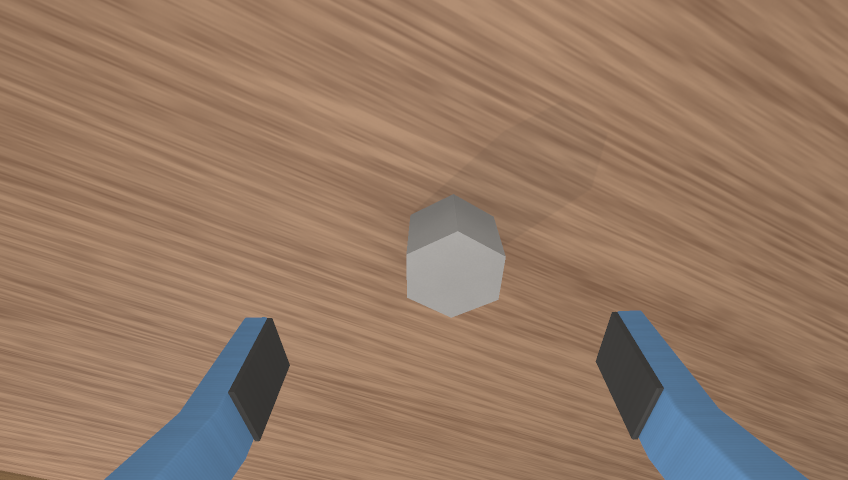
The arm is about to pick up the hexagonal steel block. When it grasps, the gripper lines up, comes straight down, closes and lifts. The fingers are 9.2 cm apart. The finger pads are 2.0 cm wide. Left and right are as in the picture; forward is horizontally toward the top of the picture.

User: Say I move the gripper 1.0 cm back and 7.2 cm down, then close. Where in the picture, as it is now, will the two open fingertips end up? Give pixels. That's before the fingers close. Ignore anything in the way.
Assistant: (340, 237) and (535, 232)

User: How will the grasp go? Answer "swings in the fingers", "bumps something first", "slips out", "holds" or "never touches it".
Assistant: holds

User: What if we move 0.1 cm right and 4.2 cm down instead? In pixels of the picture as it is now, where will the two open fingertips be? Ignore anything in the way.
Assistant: (322, 257) and (560, 252)

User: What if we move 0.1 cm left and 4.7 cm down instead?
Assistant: (321, 250) and (552, 244)

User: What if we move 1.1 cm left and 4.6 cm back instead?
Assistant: (278, 429) and (534, 427)

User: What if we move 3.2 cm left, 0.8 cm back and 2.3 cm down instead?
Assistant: (219, 306) and (477, 301)

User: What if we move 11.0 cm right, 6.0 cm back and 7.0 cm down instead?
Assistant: (551, 319) and (726, 316)

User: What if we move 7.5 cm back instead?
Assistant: (321, 468) and (551, 467)

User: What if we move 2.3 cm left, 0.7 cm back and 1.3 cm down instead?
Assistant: (231, 324) and (509, 320)
